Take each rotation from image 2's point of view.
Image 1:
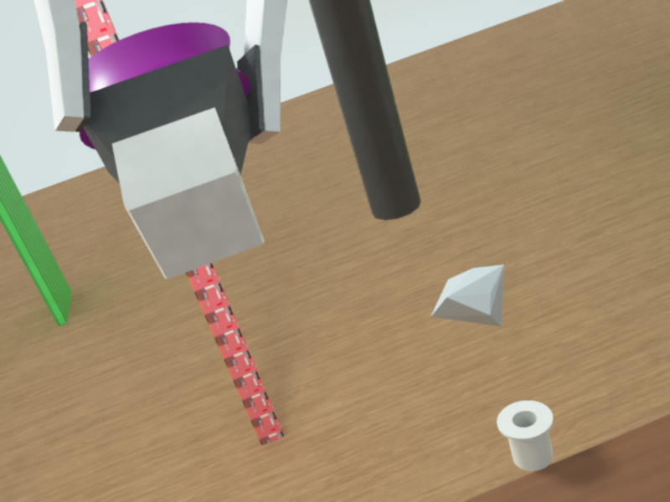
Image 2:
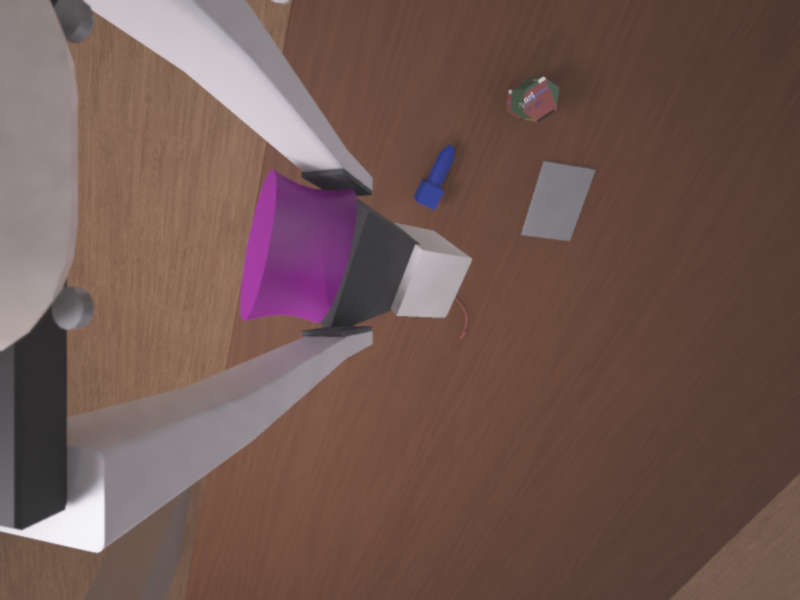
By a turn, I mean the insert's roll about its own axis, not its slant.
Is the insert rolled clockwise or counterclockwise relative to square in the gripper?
Clockwise
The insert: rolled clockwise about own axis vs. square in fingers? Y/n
Yes
